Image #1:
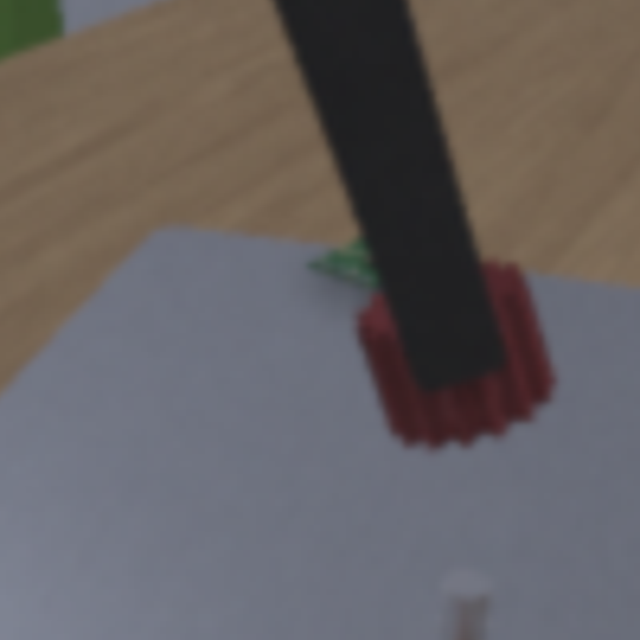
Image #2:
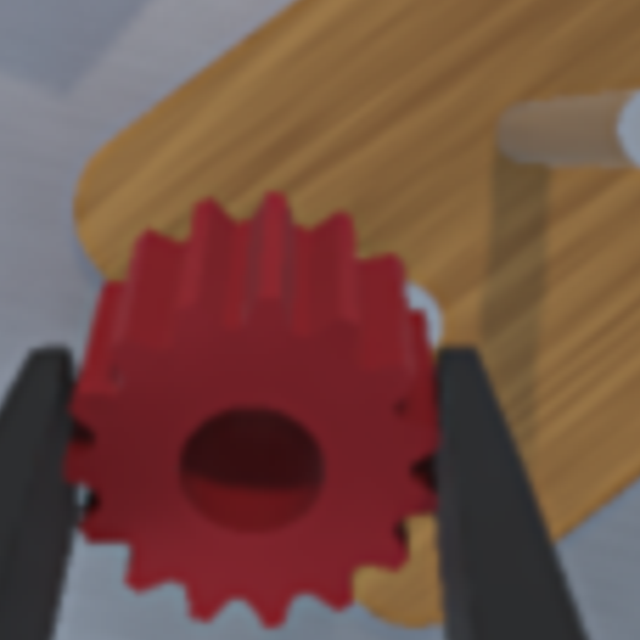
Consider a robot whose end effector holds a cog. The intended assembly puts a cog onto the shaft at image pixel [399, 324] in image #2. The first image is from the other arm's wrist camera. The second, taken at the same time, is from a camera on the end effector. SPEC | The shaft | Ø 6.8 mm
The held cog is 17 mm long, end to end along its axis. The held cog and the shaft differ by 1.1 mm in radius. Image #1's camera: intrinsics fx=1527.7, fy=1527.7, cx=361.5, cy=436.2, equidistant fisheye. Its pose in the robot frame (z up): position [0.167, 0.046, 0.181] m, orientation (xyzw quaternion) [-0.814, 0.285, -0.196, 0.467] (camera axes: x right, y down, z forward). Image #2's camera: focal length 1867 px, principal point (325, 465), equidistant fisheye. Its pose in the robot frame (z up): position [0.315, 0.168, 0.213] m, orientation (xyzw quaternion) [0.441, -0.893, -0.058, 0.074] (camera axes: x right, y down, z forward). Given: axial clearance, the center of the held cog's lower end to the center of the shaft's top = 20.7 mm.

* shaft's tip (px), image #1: (468, 583)
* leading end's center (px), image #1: (473, 406)
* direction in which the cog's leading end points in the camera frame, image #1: [0.30, 0.86, 0.42]
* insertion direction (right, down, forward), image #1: [-0.05, 0.87, 0.49]
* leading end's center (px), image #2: (260, 349)
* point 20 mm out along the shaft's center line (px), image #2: (433, 351)
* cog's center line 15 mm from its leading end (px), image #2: (252, 458)
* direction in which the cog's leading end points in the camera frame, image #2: [0.00, -0.50, 0.86]
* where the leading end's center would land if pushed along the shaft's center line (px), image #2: (248, 321)
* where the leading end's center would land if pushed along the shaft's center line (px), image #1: (460, 534)

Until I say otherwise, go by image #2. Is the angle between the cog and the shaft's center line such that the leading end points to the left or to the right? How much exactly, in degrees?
right, 4°

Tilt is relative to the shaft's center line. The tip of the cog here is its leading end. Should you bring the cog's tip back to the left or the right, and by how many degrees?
The left, 4°

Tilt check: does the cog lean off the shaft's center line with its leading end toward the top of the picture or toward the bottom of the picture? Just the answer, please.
up

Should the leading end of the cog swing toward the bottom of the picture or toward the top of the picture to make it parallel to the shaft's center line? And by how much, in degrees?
down, 20°

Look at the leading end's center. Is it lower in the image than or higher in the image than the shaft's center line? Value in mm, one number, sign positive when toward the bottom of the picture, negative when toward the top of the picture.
-0.3
